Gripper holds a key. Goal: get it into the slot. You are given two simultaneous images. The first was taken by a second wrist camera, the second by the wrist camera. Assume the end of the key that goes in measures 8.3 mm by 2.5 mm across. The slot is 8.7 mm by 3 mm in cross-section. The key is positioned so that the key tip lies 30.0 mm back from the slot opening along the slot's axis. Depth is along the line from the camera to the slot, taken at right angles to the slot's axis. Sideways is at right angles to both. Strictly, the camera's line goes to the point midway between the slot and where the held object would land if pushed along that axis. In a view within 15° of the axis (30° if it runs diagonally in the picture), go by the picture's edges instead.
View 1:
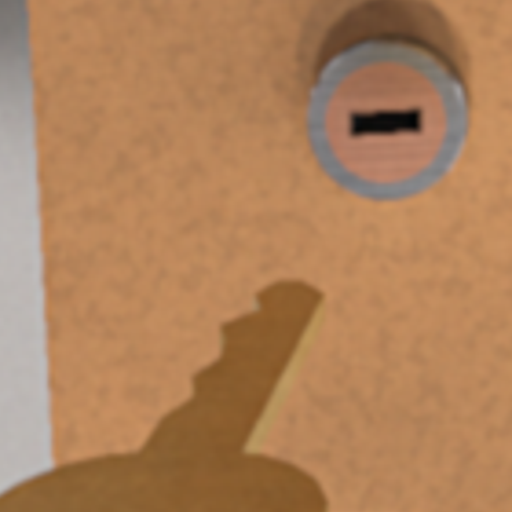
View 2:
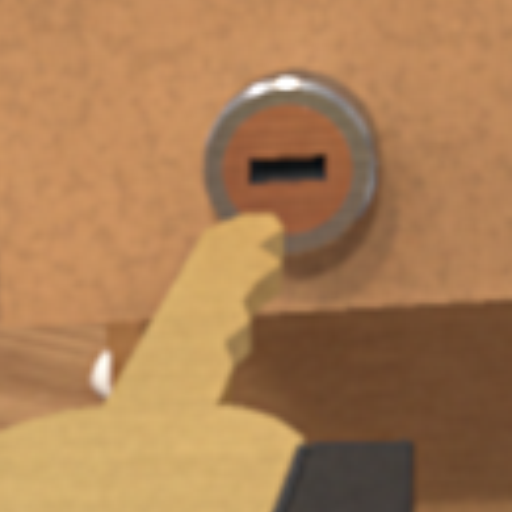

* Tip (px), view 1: (290, 293)
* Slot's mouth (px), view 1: (385, 122)
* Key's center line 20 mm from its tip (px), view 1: (231, 395)
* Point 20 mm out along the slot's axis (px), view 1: (353, 183)
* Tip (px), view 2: (259, 227)
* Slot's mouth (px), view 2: (287, 169)
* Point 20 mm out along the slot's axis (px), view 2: (241, 254)
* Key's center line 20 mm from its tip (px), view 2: (201, 342)
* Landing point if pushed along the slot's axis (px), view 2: (326, 103)
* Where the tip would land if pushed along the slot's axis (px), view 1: (349, 183)

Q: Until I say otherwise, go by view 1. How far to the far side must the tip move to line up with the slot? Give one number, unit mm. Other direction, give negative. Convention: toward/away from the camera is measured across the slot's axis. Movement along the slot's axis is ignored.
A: -8.4

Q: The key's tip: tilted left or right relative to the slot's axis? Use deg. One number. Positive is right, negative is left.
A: 0.7

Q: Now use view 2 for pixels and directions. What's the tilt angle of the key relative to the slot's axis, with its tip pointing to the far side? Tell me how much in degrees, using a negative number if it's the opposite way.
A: 0.4
